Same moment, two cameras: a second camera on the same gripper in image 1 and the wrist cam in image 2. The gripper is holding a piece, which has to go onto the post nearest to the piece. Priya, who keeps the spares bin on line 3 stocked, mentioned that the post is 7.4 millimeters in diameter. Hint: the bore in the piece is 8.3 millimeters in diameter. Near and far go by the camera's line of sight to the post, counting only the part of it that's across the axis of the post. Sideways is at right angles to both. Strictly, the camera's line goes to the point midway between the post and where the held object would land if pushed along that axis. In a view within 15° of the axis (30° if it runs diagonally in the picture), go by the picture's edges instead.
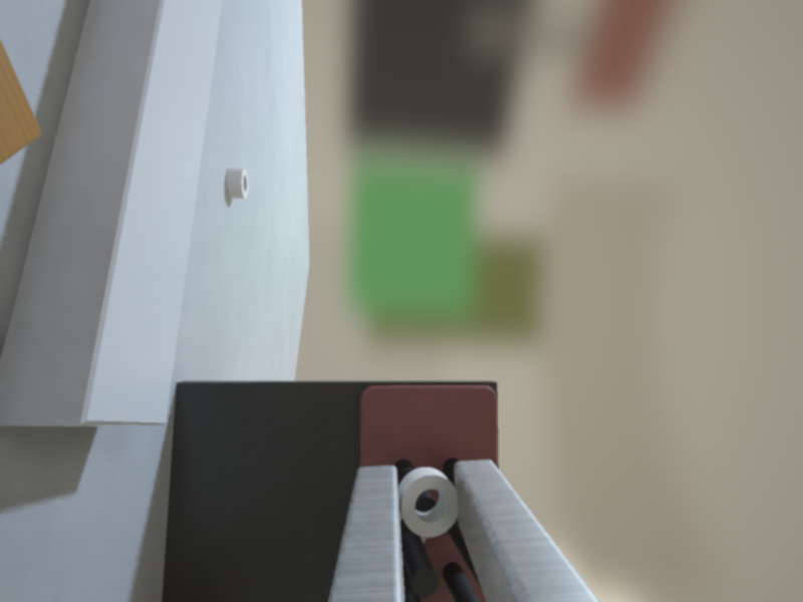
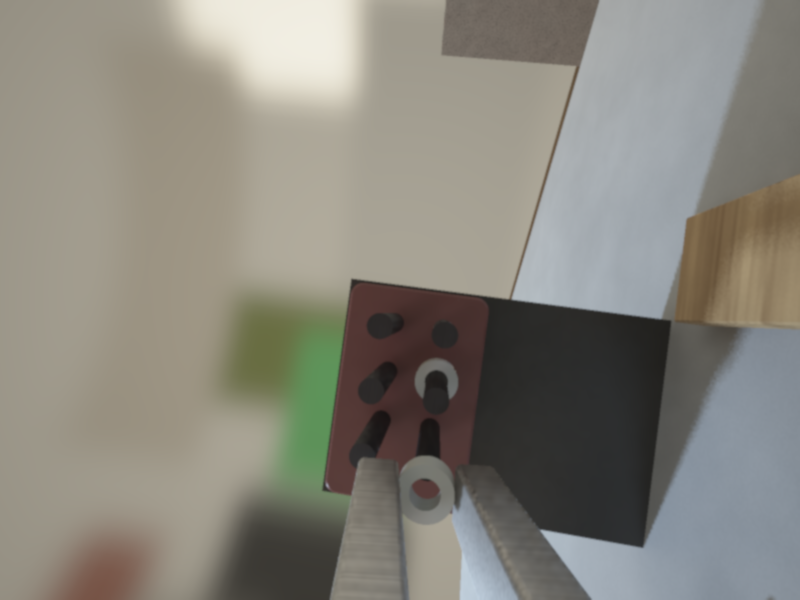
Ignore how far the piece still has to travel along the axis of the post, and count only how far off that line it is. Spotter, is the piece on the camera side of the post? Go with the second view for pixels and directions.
No
